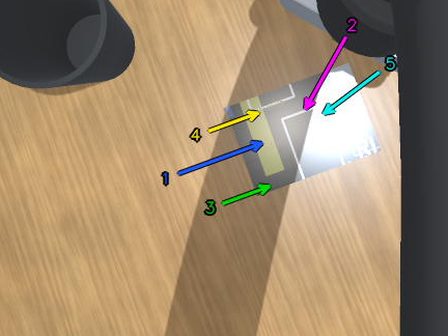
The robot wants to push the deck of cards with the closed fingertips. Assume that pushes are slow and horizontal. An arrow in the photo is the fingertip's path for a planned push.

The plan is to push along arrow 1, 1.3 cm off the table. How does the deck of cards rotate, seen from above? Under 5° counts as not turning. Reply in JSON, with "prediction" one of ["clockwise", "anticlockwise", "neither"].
{"prediction": "neither"}
